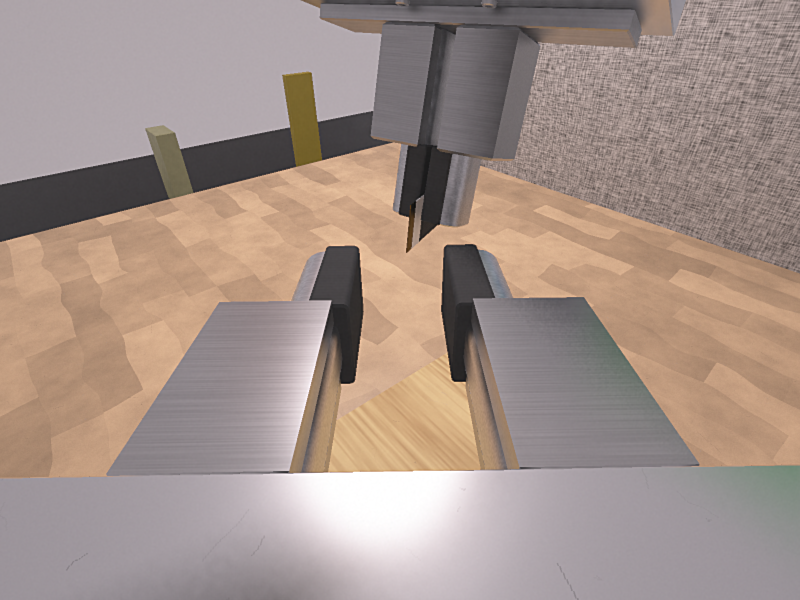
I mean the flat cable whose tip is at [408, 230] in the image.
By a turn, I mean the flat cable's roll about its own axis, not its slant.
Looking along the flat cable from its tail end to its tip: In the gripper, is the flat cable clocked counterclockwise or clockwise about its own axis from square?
counterclockwise
